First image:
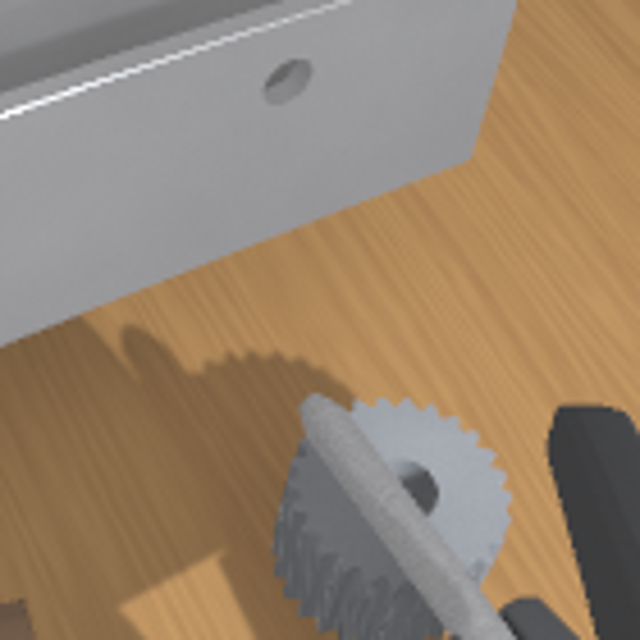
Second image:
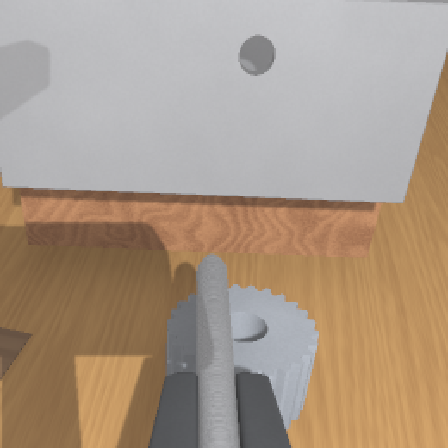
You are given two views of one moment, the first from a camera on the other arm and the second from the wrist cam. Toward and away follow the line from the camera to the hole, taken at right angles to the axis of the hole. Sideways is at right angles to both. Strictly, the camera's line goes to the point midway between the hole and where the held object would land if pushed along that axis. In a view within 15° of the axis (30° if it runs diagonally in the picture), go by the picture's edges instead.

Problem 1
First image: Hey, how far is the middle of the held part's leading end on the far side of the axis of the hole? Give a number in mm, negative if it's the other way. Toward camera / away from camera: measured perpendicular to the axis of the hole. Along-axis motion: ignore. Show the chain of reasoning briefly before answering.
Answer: The first image: tip at (310, 402), hole at (287, 81)
The second image: tip at (211, 261), hole at (256, 55)
Let g be the gap along the axis, d the offset away from the first image's camera, and s the offset to the right in the first image
s ≈ -31.6 mm
In the first image it looks 43.6 mm out along the axis: 0.82 g + 0.57 d + 0.04 s = 43.6
In the second image it looks 44.7 mm out along the axis: 0.27 g + 0.95 d - 0.18 s = 44.7
Solving: g = 32.6 mm, d = 31.8 mm
=> +31.8

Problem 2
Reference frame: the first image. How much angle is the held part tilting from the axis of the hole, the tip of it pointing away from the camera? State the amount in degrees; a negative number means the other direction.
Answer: 0

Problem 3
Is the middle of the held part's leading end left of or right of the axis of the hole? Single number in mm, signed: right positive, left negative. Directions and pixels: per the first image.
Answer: -31.6
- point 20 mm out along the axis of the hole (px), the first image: (357, 159)
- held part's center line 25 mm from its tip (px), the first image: (391, 510)
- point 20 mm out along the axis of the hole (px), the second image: (262, 79)
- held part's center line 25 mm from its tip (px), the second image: (213, 314)
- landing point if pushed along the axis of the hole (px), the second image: (209, 206)
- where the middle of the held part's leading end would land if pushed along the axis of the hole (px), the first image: (212, 273)
